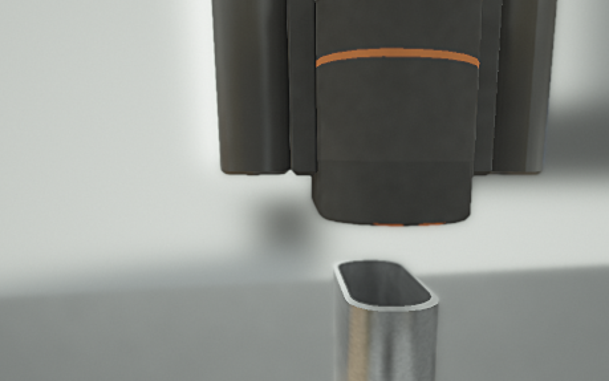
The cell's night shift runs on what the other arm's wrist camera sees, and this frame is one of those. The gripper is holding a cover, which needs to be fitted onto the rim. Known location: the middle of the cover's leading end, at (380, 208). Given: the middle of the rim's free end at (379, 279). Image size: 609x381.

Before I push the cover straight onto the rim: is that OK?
Yes. It's lined up and straight, so push it straight on.

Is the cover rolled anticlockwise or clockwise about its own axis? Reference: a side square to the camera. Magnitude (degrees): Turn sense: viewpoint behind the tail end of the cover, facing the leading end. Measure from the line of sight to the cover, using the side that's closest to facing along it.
Anticlockwise, 11°

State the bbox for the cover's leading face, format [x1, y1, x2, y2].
[310, 196, 470, 228]

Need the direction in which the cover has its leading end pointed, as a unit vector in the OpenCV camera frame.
[-0.01, 0.98, 0.21]

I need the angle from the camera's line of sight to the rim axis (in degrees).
75°

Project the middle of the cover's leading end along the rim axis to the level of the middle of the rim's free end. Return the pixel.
(379, 279)
